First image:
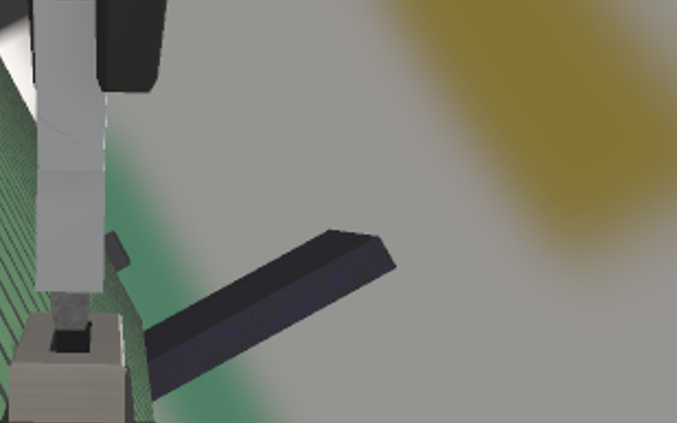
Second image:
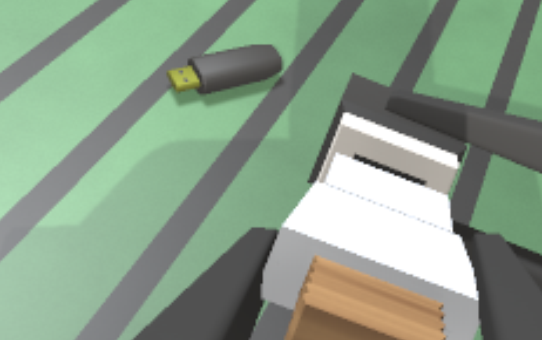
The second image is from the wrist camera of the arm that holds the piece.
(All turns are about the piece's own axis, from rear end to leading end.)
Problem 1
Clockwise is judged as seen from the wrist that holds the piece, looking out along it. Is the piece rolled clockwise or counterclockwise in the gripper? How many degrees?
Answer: Clockwise, 19.9 degrees
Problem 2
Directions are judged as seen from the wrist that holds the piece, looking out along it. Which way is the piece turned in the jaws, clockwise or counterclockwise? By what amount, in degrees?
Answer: Clockwise, 19.9 degrees
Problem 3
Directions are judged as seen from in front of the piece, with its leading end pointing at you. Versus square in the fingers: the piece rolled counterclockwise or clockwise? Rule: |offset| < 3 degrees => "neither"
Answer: Counterclockwise
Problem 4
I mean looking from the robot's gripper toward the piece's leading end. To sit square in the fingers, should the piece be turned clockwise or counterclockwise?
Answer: Counterclockwise
